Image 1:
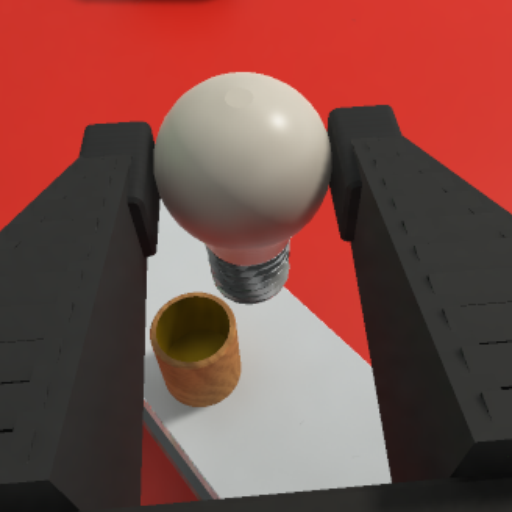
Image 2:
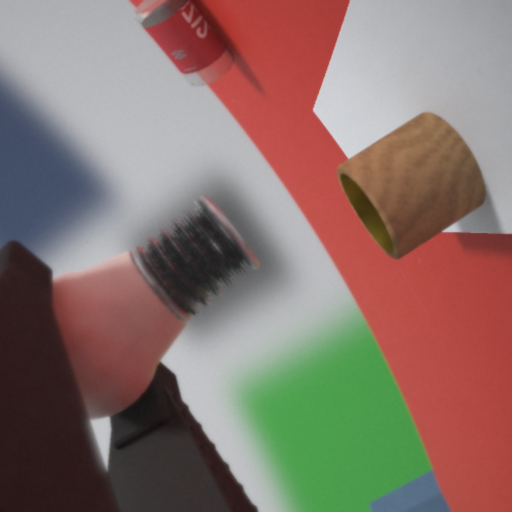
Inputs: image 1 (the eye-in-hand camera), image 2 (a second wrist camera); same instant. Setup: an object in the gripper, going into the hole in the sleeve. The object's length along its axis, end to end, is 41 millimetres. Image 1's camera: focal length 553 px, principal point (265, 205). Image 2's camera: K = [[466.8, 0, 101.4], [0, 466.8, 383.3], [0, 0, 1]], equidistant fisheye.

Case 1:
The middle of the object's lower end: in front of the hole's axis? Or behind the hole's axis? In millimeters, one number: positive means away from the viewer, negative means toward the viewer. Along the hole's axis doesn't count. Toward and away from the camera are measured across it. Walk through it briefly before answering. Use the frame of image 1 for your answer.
Image 1: leading end at (250, 270), hole at (192, 327)
Image 2: leading end at (232, 229), hole at (367, 213)
Let g be the gap along the axis, d the offset away from image 1's camera, and s the offset to the right in image 1
s ≈ 12.3 mm
In image 1 it looks 7.0 mm out along the axis: 0.51 g + 0.85 d - 0.09 s = 7.0
In image 2 it looks 17.7 mm out along the axis: 0.98 g + 0.17 d - 0.12 s = 17.7
Solving: g = 20.0 mm, d = -2.5 mm
=> -2.5

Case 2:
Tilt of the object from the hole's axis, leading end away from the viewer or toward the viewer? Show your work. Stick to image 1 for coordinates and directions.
Leading end at (250, 270)
30 mm back along its center line: (243, 158)
If it were straight, that would be at (240, 142)
The difference has a component of 16.0 px toward the viewer
At about 5.02 px/mm, that's 16.0 / 5.02 = 3.2 mm
Its tail end leans asin(3.2 / 30) = 6° that way, so its leading end points away from the viewer
=> away
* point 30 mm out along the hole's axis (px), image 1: (171, 234)
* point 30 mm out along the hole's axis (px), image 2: (218, 308)
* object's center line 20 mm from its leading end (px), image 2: (128, 310)
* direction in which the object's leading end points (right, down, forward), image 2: [0.74, -0.56, -0.37]
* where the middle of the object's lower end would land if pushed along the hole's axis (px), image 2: (343, 156)
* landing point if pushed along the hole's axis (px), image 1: (254, 328)

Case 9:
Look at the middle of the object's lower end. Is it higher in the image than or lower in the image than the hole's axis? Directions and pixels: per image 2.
higher

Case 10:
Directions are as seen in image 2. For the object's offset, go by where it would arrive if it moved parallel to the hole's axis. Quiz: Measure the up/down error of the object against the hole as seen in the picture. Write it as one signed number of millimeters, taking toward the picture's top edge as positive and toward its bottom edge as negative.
+9.1 mm

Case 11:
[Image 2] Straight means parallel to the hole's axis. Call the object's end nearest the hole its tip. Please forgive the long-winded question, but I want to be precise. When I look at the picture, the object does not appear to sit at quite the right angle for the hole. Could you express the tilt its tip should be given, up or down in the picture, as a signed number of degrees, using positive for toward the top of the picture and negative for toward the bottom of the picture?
-4°

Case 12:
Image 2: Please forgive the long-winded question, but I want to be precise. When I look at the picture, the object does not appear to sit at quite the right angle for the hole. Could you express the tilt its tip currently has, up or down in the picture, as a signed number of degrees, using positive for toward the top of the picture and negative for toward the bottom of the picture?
+4°
